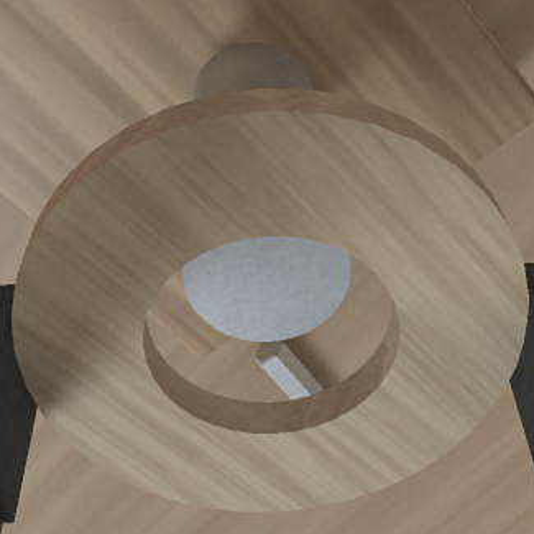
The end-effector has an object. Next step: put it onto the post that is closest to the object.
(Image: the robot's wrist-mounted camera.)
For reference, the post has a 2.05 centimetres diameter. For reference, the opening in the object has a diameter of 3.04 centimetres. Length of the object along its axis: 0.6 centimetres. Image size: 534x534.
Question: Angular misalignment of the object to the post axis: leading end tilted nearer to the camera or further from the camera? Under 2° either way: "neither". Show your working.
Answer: Leading end at (269, 312)
10 mm back along its center line: (273, 367)
If it were straight, that would be at (273, 366)
The difference has a component of 1.5 px further from the camera
At about 6.7 px/mm, that's 1.5 / 6.7 = 0.2 mm
Its back end leans asin(0.2 / 10) = 1° that way, so its leading end points nearer to the camera
Final answer: neither

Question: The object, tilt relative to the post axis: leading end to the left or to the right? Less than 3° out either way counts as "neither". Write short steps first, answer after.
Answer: Leading end at (269, 312)
10 mm back along its center line: (273, 367)
If it were straight, that would be at (273, 366)
The difference has a component of 0.0 px to the left
At about 8.77 px/mm, that's 0.0 / 8.77 = 0.0 mm
Its back end leans asin(0.0 / 10) = 0° that way
Final answer: neither

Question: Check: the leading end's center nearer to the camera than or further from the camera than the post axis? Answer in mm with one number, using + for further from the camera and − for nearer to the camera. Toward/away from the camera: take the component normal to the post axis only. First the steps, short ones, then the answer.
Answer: Leading end at (269, 312), post at (266, 275)
Gap along the axis ≈ 0.8 mm
Pushed straight on, it lands at (269, 308)
Its miss has a component of 32.8 px further from the camera
Scale that way ≈ 6.59 px/mm
Offset = 32.8 / 6.59 = 5.0 mm
Final answer: 5.0

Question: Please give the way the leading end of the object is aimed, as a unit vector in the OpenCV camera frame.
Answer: [-0.04, -0.55, 0.83]
